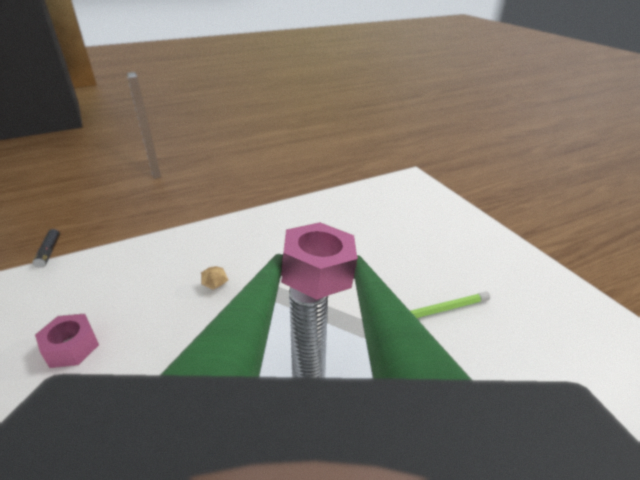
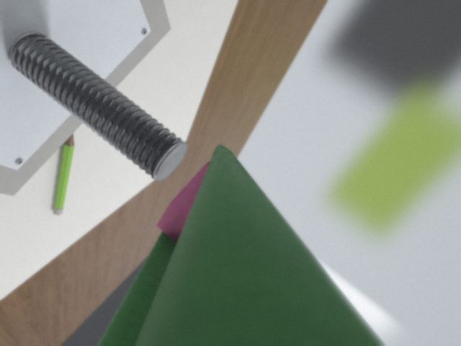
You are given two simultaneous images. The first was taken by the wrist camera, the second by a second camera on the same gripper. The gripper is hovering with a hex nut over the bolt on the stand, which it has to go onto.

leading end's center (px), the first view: (316, 273)
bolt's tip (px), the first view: (308, 289)
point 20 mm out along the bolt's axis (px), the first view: (308, 257)
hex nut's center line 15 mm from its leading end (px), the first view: (319, 247)
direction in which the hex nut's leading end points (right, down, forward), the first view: [-0.10, 0.83, 0.54]
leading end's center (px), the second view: (189, 188)
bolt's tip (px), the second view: (172, 162)
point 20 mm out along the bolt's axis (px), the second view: (211, 193)
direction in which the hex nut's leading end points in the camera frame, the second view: [-0.75, -0.65, 0.04]
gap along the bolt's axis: 12.0 mm
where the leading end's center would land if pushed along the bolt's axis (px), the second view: (165, 170)
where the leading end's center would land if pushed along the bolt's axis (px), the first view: (316, 291)

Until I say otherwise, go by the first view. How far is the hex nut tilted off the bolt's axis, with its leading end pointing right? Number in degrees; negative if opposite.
-5

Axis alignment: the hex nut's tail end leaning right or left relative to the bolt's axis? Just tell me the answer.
right

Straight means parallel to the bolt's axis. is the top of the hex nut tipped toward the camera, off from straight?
no

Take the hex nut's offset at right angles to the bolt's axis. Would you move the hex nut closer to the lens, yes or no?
No

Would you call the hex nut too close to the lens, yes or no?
Yes
